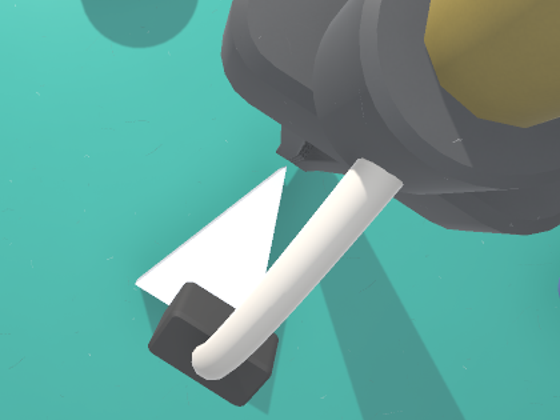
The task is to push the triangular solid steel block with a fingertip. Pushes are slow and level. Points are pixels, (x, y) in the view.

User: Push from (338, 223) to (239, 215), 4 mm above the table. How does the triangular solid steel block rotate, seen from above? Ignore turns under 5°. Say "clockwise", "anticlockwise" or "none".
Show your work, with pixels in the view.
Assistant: In the view, it goes mostly left.
The center of mass is at (222, 266).
The push's line passes above the center of mass.
Pushing left, above the center of mass, turns it counterclockwise.
Answer: anticlockwise
